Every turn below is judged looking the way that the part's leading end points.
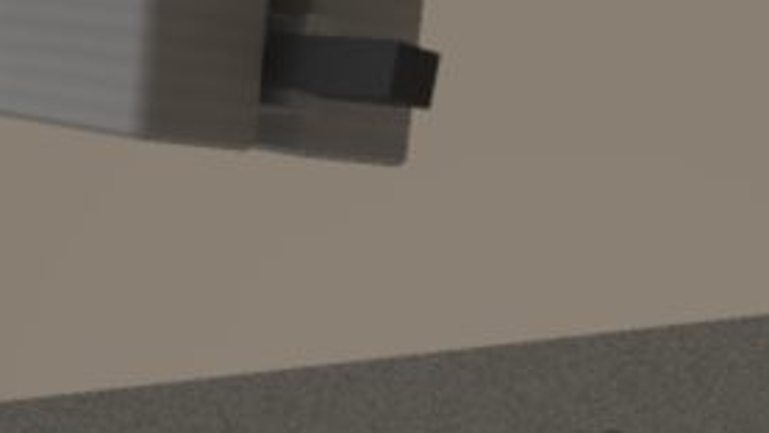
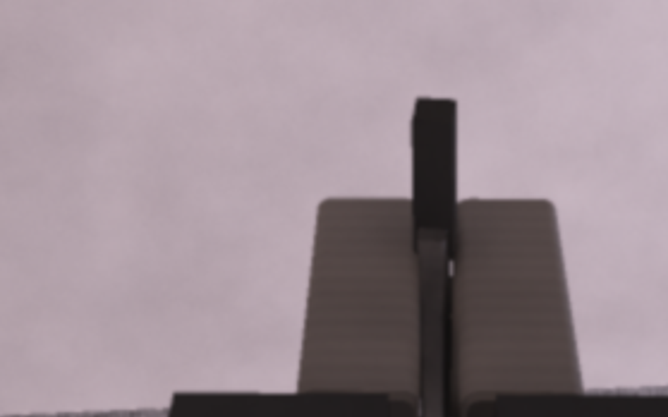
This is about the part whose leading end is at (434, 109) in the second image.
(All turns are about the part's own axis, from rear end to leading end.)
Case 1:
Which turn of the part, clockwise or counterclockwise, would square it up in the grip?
Clockwise

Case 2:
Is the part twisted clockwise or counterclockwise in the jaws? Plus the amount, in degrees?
7° counterclockwise
